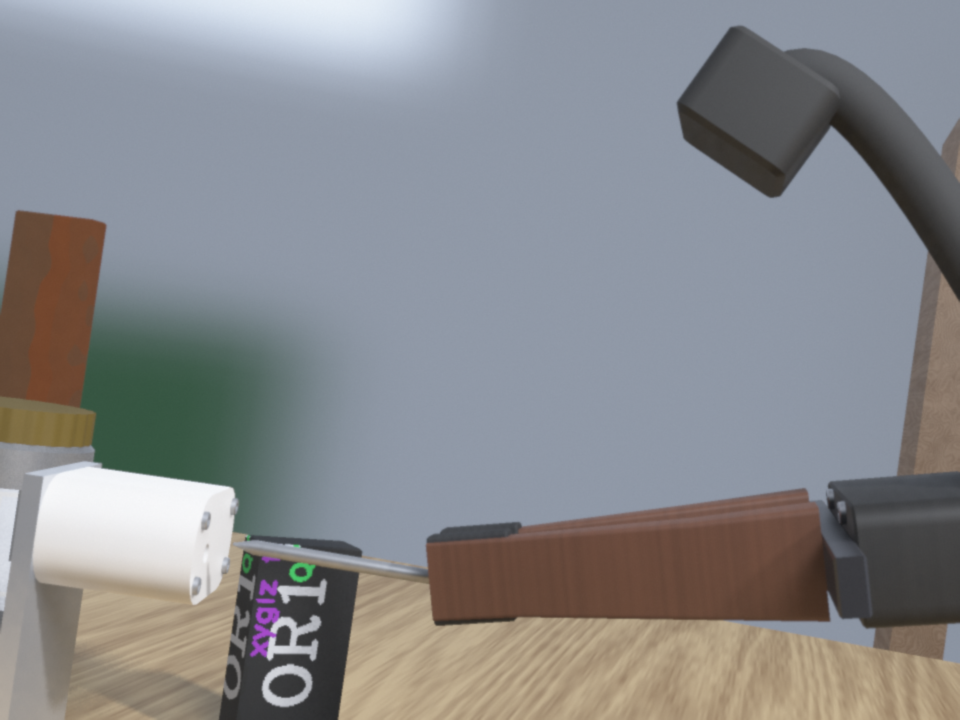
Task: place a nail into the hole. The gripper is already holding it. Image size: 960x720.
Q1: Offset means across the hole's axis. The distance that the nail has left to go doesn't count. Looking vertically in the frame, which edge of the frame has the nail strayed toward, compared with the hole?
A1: The top edge
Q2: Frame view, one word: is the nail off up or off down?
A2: up
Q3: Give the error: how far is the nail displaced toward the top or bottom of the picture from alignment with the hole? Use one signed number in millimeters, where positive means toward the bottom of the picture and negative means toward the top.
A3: -3.1 mm
